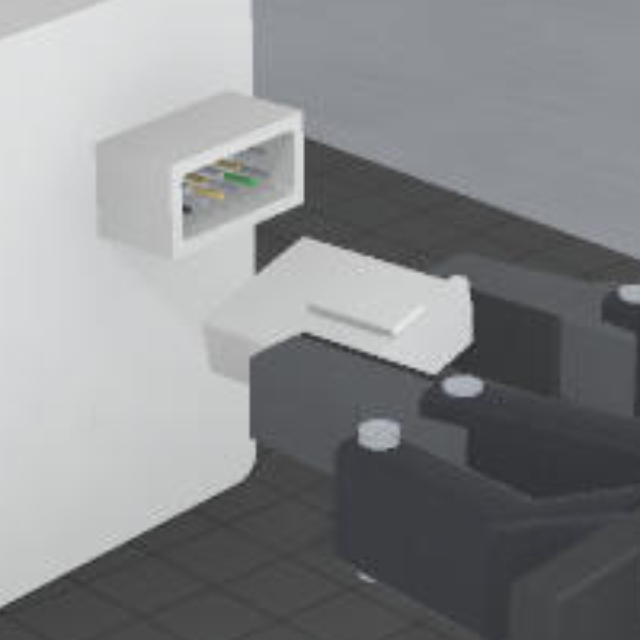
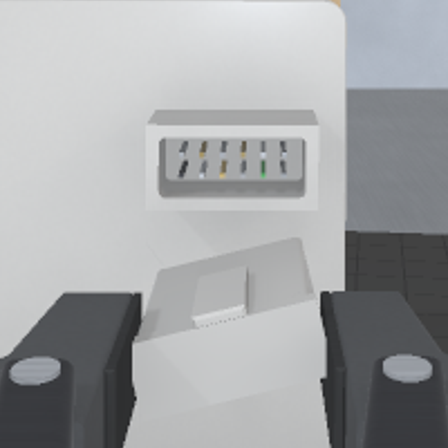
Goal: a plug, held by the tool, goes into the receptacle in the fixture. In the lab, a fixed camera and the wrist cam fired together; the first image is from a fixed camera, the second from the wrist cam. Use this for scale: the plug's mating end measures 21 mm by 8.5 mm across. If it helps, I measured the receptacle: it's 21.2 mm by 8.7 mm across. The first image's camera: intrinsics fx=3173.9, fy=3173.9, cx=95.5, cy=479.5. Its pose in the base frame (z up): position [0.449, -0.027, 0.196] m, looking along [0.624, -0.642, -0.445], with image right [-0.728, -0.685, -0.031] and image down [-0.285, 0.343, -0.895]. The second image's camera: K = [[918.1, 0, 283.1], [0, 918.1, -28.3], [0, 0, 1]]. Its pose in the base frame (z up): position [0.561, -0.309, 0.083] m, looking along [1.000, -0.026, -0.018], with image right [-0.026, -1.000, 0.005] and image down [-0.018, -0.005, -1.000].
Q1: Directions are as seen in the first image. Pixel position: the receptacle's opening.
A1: [238, 184]

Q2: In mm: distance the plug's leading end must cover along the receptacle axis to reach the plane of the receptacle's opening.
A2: 2 mm

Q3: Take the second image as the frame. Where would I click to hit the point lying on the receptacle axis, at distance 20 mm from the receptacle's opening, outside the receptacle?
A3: [227, 205]

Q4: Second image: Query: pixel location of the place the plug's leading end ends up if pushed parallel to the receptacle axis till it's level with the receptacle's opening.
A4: [235, 275]

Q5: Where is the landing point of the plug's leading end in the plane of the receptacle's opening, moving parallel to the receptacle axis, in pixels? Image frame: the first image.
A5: [243, 299]

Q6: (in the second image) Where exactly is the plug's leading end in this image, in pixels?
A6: [235, 281]

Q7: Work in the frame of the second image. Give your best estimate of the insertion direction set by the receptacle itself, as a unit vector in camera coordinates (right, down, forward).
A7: [-0.03, -0.02, 1.00]

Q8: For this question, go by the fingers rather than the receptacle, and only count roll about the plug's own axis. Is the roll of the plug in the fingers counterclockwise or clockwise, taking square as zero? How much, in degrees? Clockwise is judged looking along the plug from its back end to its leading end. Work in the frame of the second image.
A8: Counterclockwise, 13.6°

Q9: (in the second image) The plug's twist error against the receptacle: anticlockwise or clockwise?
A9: The twist error is anticlockwise.

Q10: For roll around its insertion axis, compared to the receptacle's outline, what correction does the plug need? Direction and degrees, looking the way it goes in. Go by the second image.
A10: Clockwise 13.6°

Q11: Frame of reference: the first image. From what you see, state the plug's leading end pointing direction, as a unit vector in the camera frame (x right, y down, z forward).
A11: [-0.73, -0.29, 0.62]

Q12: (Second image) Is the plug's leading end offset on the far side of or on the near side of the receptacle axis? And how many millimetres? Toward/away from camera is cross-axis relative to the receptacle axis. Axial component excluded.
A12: Far side, 16 mm

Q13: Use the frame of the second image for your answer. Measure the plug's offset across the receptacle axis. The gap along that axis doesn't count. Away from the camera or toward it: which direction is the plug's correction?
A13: Toward the camera.

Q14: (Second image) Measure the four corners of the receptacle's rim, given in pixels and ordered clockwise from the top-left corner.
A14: [158, 137], [306, 137], [305, 197], [158, 198]

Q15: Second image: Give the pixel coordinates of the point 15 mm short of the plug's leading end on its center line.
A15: [232, 323]

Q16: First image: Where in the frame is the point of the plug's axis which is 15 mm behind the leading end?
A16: [349, 334]

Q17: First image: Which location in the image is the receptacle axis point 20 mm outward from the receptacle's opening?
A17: [364, 222]

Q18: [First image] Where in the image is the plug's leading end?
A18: [257, 303]

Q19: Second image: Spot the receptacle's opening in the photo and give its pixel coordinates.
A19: [232, 167]

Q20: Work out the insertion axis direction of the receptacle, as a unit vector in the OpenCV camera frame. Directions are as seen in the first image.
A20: [-0.73, -0.29, 0.62]
